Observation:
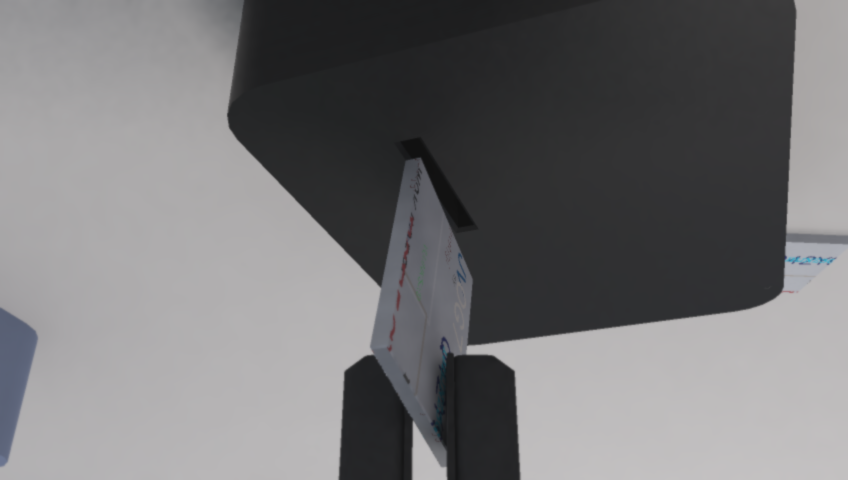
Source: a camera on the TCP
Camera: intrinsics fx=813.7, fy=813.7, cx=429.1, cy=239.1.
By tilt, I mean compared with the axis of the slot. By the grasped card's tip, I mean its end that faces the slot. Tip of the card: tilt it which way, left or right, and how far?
5° to the left
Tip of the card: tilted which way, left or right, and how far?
5° to the right
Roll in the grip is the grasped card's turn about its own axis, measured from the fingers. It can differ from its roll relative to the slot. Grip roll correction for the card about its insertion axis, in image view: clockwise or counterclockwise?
clockwise
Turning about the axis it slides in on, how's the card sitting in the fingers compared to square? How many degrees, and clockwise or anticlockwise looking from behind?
19 degrees anticlockwise
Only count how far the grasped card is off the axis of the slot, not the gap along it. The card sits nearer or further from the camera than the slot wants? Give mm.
Further, 2.7 mm.
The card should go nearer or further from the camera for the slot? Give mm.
Nearer, 2.7 mm.
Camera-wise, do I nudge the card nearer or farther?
nearer
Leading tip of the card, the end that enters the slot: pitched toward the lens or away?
Away
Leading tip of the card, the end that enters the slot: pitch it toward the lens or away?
Toward the lens
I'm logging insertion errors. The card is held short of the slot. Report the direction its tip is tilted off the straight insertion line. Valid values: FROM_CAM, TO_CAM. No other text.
FROM_CAM
